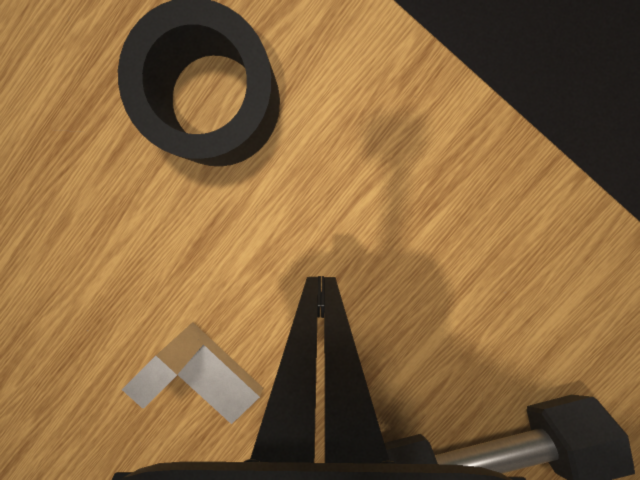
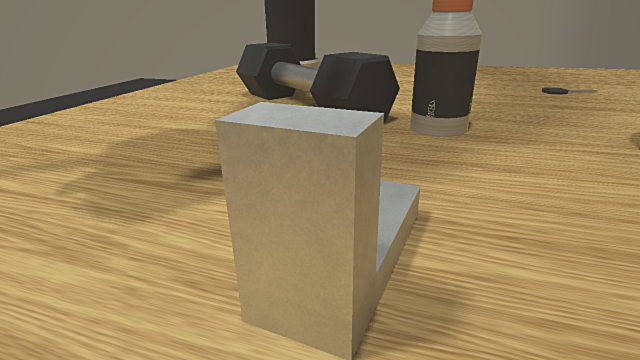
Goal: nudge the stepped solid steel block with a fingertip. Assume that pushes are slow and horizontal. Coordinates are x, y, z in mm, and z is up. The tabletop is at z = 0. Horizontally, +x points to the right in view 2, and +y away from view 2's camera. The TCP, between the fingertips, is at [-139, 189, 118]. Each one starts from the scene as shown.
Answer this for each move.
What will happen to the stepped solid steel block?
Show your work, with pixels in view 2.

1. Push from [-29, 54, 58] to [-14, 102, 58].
Center of mass: [332, 229]
Path: [182, 256] to [298, 149]
Looking along the push, its line passes 4 mm left of the center of mass.
That leaves almost no lever to turn it.
Answer: It slides along with almost no turn.

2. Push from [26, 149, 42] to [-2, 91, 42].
Center of mass: [332, 229]
Path: [403, 145] to [344, 221]
Looking along the push, its line passes 14 mm left of the center of mass.
Pushing on the left turns it clockwise.
Answer: It slides, and turns clockwise by about 25° (seen from above).

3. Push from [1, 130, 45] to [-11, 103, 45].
Center of mass: [332, 229]
Path: [347, 158] to [309, 192]
Looking along the push, its line passes 1 mm left of the center of mass.
That leaves almost no lever to turn it.
Answer: It slides along with almost no turn.

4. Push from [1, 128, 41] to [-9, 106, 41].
Center of mass: [332, 229]
Path: [344, 169] to [315, 198]
Looking along the push, its line passes 1 mm left of the center of mass.
That leaves almost no lever to turn it.
Answer: It slides along with almost no turn.

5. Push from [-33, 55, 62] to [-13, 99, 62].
Center of mass: [332, 229]
Path: [152, 230] to [299, 138]
The line of the push goes through the center of mass.
That leaves almost no lever to turn it.
Answer: It slides along with almost no turn.
